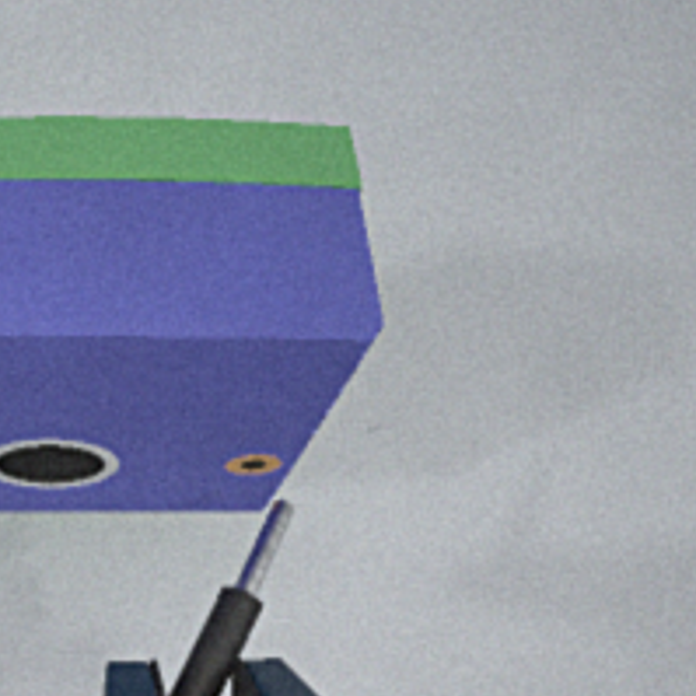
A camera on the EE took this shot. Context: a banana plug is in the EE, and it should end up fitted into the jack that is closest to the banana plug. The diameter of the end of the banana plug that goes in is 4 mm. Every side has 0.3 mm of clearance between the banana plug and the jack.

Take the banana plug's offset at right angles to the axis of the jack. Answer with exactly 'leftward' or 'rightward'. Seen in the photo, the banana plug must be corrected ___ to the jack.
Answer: leftward
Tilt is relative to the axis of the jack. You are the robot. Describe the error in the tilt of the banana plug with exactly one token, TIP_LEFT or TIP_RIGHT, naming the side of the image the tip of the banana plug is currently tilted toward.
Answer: TIP_RIGHT
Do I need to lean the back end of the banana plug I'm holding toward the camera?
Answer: No.
